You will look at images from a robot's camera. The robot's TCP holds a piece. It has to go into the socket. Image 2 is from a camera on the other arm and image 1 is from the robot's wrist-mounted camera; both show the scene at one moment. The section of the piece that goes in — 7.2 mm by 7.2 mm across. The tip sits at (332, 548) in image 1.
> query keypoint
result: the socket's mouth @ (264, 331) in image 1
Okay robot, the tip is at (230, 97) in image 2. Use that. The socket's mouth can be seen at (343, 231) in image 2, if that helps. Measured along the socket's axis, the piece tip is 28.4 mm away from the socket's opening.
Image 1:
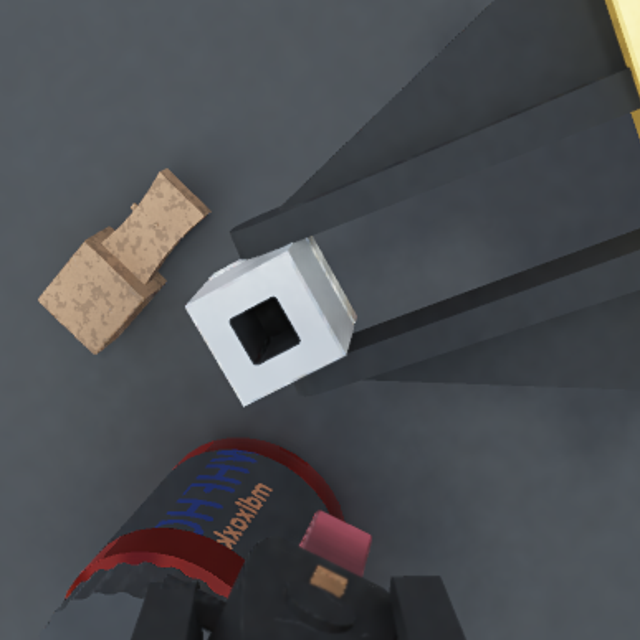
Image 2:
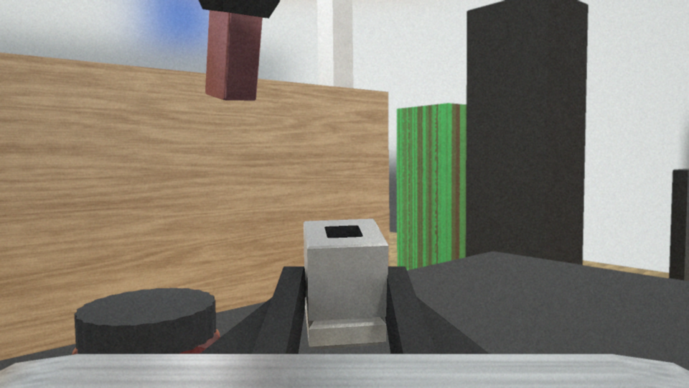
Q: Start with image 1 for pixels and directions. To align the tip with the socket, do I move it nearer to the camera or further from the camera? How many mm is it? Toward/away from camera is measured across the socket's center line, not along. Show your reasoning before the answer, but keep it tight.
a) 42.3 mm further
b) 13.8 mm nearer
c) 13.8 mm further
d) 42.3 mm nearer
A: Image 1: tip at (332, 548), socket at (264, 331)
Image 2: tip at (230, 97), socket at (343, 231)
Let g be the gap along the axis, d the offset away from image 1's camera, and s the offset to the right in image 1
s ≈ 17.0 mm
In image 1 it looks 18.2 mm out along the axis: 0.29 g + 0.94 d - 0.18 s = 18.2
In image 2 it looks 25.4 mm out along the axis: 0.94 g + 0.22 d - 0.26 s = 25.4
Solving: g = 28.5 mm, d = 13.8 mm
=> b
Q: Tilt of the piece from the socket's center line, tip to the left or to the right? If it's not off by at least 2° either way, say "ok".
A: right
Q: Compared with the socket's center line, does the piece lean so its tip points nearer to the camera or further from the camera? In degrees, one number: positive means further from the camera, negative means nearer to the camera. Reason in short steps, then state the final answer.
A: Tip at (332, 548)
20 mm back along its center line: (310, 609)
If it were straight, that would be at (315, 633)
The difference has a component of 19.8 px nearer to the camera
At about 8.84 px/mm, that's 19.8 / 8.84 = 2.2 mm
Its rear end leans asin(2.2 / 20) = 6° that way, so its tip points further from the camera
=> 6
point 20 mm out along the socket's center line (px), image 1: (241, 373)
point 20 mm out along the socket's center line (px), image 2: (343, 138)
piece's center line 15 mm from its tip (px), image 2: (235, 14)
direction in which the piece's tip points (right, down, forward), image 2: [-0.13, 0.95, 0.29]
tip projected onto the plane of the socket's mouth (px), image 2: (238, 237)
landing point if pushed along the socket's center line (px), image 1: (350, 461)
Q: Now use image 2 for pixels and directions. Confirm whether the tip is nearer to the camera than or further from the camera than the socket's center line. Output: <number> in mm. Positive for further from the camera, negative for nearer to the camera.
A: -1.7
